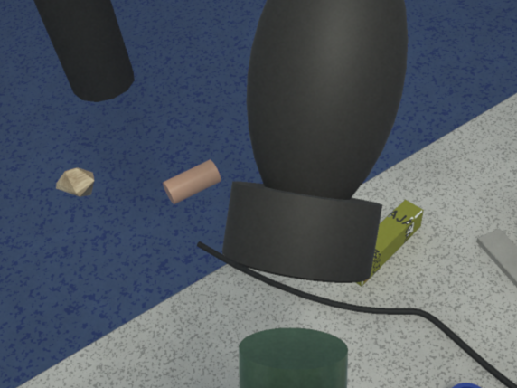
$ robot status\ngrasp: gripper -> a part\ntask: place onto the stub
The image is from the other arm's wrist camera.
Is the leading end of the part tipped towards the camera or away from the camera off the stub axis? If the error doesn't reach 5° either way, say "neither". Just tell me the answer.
neither
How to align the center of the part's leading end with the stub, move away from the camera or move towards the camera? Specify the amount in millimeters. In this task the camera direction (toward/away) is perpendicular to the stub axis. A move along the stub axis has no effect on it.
Away, 0.3 mm
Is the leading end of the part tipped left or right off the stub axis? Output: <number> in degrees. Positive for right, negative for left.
-8
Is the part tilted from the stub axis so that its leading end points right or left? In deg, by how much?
Left, 8°
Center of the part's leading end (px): x=295, y=264
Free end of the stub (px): x=293, y=346
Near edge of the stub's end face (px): x=292, y=369
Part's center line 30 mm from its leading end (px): x=330, y=42
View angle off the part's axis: 80°
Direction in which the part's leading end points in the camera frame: [-0.15, 0.98, 0.09]
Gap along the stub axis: 12.0 mm
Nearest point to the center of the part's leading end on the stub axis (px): x=293, y=263
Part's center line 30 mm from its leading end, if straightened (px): x=297, y=37
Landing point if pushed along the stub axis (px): x=294, y=347
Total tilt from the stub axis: 9°
